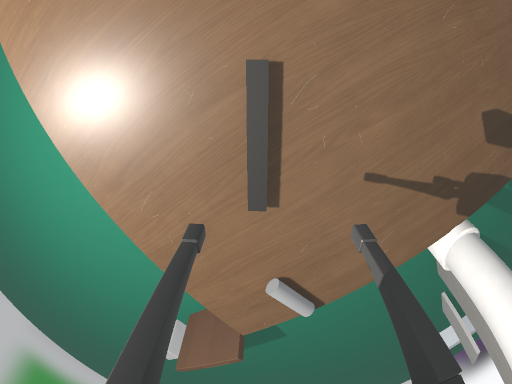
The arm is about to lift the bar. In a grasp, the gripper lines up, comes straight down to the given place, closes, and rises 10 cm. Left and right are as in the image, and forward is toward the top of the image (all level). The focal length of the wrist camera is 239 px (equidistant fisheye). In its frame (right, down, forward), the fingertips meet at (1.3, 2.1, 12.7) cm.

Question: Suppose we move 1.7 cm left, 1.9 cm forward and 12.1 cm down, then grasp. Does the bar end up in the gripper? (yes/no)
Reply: no
